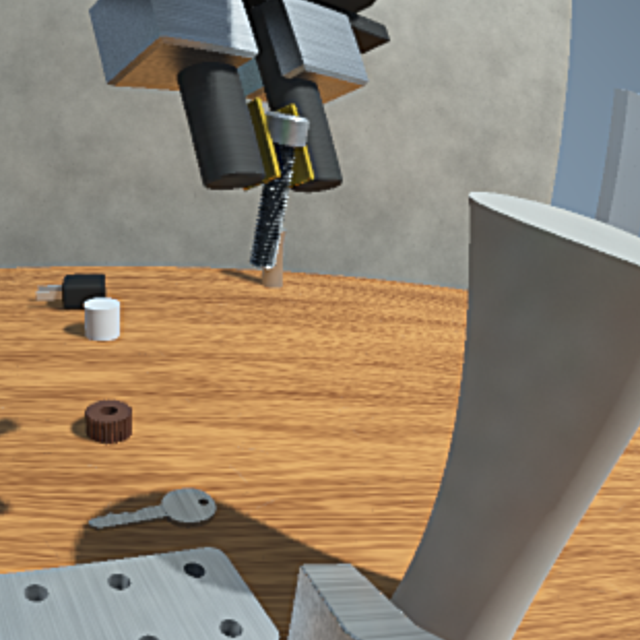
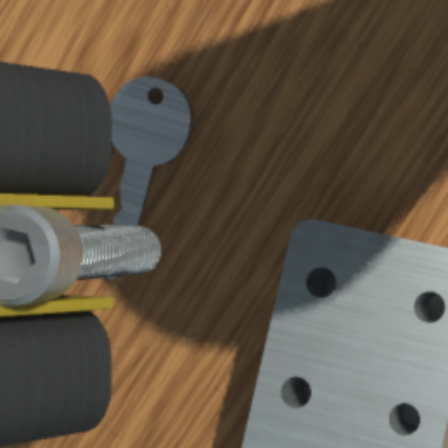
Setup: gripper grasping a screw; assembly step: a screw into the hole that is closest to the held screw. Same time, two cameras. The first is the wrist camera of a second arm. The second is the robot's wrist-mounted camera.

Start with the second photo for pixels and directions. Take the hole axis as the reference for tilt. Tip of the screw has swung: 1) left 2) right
1
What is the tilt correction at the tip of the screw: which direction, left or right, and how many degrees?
Right, 3°
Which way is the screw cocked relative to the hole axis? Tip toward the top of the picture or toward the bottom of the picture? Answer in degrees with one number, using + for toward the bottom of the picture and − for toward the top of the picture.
-5
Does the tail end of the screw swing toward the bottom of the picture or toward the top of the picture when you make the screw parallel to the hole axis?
up
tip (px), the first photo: (262, 264)
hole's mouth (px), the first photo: (194, 570)
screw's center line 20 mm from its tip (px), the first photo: (277, 176)
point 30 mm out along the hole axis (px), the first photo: (219, 482)
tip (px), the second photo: (139, 250)
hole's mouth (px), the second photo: (321, 282)
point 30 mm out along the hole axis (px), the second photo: (282, 274)
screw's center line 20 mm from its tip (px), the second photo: (70, 252)
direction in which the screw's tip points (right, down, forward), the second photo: [0.12, 0.00, 0.99]
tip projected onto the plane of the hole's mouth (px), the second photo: (305, 281)
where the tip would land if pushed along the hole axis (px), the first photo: (188, 563)
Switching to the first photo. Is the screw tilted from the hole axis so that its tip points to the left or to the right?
right
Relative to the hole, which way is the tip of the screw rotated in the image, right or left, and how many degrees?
Right, 2 degrees
